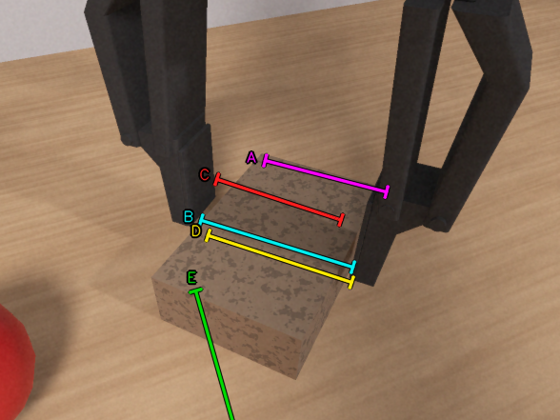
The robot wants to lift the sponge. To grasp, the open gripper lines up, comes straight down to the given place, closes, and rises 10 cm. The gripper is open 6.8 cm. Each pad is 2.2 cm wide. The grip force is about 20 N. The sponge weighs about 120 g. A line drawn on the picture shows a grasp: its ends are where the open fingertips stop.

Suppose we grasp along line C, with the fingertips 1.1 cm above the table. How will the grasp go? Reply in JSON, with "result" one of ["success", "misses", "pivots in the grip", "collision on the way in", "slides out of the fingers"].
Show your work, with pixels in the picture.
Open fingertips: [216, 179] and [341, 220]
Way in: a finger hits the sponge at [354, 181].
Answer: {"result": "collision on the way in"}
